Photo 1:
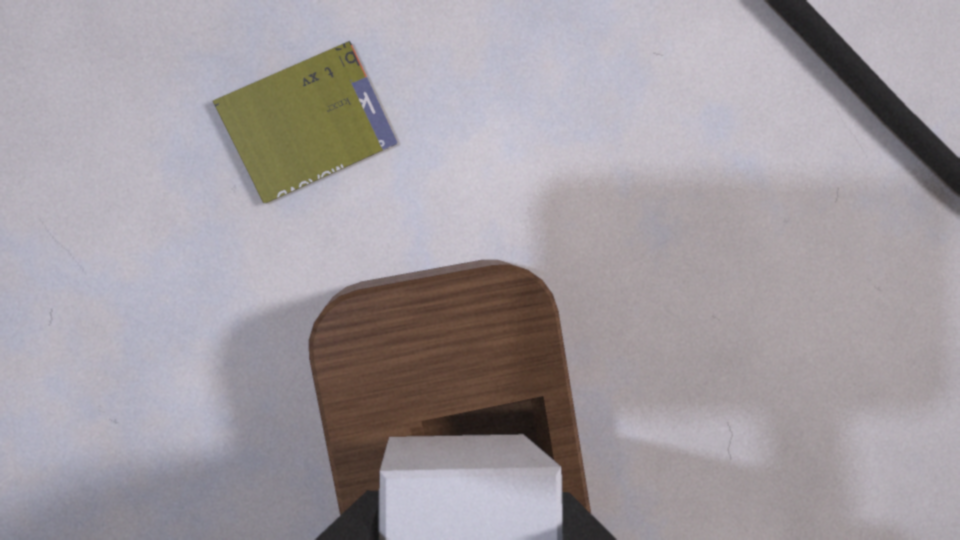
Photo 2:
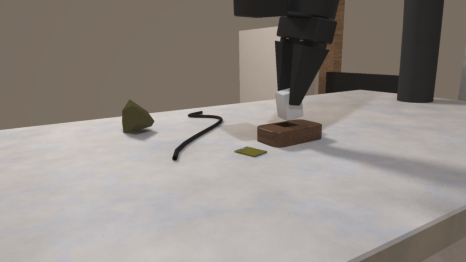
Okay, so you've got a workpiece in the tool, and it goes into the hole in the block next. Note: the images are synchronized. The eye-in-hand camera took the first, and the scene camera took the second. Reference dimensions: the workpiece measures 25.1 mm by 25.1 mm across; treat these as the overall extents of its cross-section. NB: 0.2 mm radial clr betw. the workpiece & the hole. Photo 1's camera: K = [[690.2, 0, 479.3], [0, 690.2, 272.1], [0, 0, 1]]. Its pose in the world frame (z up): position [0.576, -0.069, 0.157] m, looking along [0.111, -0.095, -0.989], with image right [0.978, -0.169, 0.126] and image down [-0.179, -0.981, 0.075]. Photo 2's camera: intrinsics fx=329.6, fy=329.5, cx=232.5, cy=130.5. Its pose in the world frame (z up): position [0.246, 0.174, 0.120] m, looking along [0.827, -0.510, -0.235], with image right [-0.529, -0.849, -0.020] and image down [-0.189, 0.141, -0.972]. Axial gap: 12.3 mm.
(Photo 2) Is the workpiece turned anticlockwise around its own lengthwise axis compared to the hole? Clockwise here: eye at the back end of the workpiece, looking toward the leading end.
no
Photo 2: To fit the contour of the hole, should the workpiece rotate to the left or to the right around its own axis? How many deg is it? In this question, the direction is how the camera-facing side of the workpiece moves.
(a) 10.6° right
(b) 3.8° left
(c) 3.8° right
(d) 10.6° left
a
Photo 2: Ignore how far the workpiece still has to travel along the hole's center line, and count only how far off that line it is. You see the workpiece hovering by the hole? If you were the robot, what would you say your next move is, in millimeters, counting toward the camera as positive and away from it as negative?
-6.4 mm
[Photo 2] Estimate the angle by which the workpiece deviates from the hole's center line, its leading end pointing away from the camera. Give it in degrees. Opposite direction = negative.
+6.9
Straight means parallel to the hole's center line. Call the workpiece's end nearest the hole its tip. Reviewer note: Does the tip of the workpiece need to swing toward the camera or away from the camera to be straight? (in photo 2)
The tip needs to swing 6.9° toward the camera.
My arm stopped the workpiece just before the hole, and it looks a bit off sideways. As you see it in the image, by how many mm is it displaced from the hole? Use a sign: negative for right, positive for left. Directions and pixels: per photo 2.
-6.2 mm
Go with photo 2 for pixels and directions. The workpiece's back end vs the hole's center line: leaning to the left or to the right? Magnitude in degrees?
left, 7.6°
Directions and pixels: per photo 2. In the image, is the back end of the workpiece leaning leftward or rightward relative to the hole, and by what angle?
Leftward, 7.6°
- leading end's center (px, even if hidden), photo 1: [456, 503]
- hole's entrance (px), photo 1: [493, 468]
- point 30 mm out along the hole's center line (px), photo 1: [520, 533]
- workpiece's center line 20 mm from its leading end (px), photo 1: [464, 532]
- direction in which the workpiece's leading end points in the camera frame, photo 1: [-0.09, 0.10, 0.99]
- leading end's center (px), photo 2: [290, 116]
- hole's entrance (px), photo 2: [285, 124]
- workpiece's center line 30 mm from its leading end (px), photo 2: [288, 95]
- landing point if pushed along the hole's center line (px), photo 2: [290, 125]
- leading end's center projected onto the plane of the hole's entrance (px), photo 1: [451, 479]
